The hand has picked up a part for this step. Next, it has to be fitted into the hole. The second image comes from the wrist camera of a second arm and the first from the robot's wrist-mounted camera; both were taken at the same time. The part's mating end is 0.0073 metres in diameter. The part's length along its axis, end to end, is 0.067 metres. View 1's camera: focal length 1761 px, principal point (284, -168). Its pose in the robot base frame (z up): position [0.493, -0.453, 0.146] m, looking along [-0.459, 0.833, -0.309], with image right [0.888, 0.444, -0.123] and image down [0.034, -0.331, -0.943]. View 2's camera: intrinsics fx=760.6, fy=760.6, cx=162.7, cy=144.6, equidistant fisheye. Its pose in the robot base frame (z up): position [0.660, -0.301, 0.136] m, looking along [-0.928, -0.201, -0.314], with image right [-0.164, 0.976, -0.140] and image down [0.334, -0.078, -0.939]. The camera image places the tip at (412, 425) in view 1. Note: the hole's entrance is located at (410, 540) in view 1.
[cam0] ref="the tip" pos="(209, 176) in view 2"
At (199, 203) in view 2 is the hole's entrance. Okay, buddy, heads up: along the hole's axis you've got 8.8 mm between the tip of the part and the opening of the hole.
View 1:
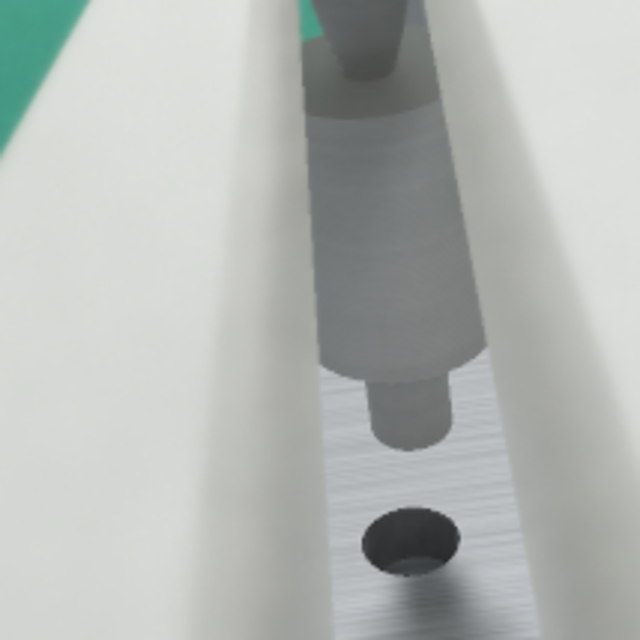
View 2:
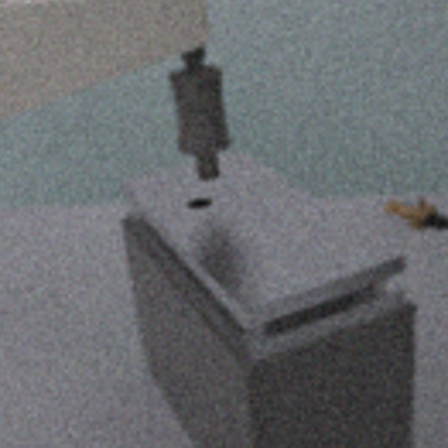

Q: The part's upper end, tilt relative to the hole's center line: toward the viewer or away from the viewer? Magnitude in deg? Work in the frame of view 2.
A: 0°

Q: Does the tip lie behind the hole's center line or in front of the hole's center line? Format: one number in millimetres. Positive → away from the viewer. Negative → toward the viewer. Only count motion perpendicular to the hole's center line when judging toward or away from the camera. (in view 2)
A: -0.1

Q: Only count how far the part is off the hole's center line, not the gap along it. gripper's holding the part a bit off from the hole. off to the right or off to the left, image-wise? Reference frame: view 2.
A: to the right

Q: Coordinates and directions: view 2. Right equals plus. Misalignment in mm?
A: 4.2 mm
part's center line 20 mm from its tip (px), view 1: (388, 227)
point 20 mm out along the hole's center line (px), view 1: (386, 345)
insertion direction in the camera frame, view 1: [0.12, 0.94, 0.31]
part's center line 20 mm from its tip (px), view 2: (201, 117)
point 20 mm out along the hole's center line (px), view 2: (191, 145)
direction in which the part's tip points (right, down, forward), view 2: [0.14, 0.94, 0.31]
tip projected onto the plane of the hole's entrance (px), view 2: (212, 201)
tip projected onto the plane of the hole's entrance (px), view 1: (422, 508)

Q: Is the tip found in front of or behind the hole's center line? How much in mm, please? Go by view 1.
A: 4.0 mm behind

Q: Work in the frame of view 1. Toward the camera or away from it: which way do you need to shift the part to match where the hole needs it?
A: Toward
